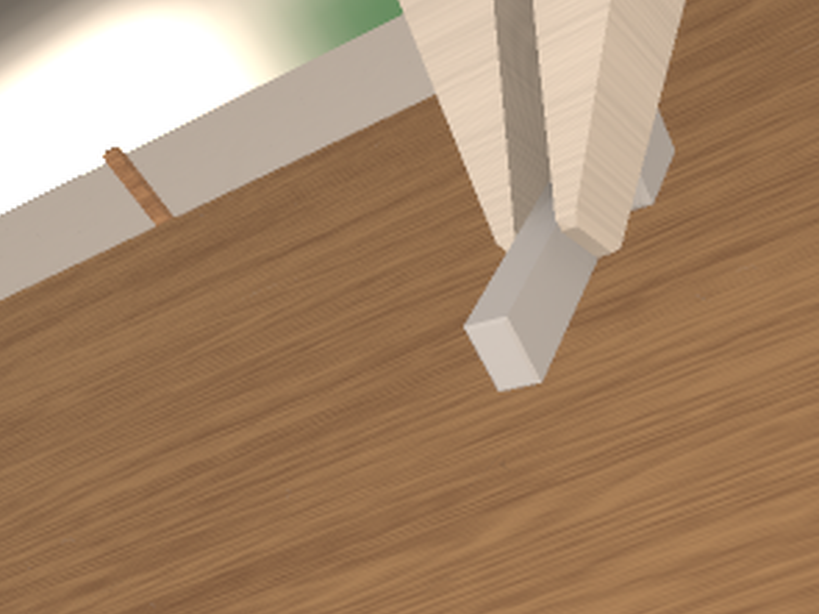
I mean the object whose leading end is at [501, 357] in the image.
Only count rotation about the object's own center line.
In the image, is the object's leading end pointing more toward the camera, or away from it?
Toward

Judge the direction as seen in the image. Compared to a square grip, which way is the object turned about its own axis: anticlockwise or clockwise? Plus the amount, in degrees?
Clockwise, 4°
